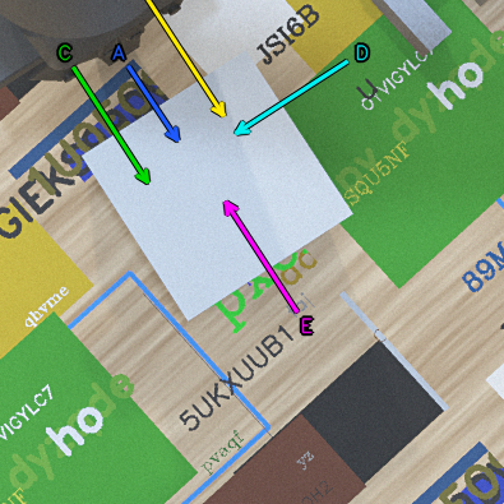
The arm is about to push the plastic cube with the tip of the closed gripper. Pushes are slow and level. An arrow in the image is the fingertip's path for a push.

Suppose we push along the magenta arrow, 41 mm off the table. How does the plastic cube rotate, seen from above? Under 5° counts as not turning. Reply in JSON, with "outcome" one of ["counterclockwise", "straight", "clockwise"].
{"outcome": "straight"}
